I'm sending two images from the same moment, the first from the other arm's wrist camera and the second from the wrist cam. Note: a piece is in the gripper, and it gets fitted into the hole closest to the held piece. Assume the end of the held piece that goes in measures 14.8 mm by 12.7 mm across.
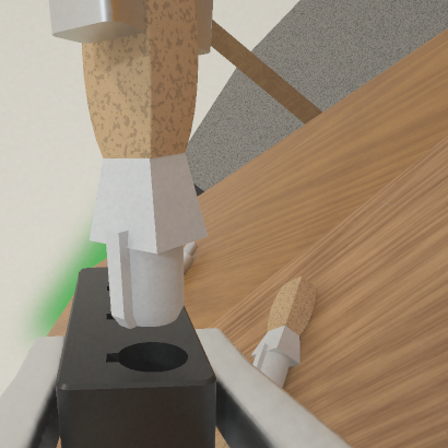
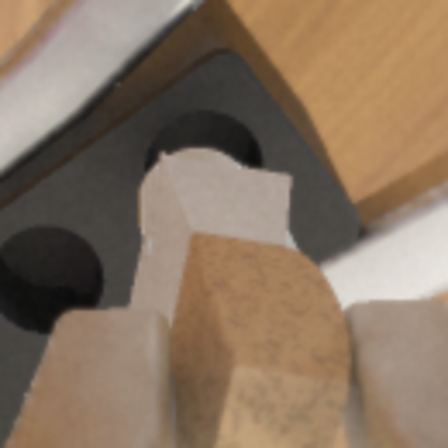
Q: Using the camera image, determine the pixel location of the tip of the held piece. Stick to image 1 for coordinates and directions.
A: (150, 316)
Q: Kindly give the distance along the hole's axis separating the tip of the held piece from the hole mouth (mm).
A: 7.5 mm
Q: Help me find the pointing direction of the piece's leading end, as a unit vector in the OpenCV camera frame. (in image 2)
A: [-0.07, -0.29, 0.96]
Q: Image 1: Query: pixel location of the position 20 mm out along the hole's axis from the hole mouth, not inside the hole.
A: (149, 254)
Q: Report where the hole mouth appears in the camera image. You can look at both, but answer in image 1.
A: (152, 356)
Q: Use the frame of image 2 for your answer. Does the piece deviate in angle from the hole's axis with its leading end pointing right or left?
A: Left
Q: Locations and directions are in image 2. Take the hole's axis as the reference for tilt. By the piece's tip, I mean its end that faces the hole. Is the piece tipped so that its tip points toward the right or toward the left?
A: Its tip points toward the left.
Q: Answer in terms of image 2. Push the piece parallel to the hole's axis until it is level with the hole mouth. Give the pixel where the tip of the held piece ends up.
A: (190, 177)
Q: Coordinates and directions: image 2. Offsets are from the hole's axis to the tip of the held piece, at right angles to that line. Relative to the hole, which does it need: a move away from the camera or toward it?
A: toward
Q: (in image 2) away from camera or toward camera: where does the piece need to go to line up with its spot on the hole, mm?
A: toward camera, 0.8 mm
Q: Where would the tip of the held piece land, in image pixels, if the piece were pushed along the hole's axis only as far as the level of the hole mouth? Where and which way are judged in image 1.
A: (151, 351)
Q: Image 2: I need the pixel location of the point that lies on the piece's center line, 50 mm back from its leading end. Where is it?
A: (257, 391)
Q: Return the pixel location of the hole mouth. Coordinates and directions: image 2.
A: (204, 167)
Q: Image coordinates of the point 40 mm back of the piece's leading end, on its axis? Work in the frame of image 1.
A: (140, 89)
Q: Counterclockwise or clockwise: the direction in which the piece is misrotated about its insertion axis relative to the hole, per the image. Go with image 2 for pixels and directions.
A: counterclockwise
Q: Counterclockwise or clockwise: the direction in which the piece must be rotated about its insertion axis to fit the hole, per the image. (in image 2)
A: clockwise
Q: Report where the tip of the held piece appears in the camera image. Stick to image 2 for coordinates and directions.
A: (193, 197)
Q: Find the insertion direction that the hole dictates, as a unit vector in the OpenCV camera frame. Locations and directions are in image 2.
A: [-0.02, -0.29, 0.96]
